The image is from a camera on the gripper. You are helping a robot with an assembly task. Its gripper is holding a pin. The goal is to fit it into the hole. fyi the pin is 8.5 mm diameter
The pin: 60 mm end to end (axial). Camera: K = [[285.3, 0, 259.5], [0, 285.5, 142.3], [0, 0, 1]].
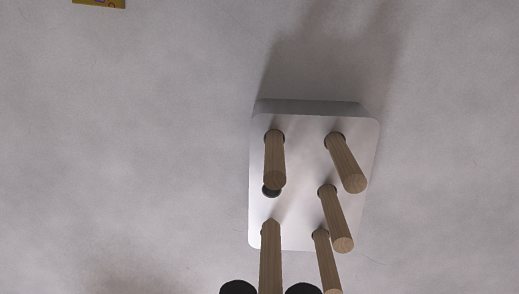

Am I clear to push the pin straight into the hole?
No. Move the pin 3.7 mm towards the camera. Then slide it straight in.

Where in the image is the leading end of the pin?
(271, 219)

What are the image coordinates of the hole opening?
(271, 189)

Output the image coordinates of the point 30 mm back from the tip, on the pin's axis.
(270, 273)

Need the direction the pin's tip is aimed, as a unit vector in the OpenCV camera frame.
[0.04, -0.41, 0.91]

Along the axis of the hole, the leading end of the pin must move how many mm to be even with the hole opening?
19.3 mm

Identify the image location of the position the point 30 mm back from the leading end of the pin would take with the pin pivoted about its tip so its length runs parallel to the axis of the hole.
(270, 273)

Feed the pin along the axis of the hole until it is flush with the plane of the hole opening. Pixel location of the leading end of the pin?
(271, 195)

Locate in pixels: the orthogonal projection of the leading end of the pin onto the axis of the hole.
(271, 213)
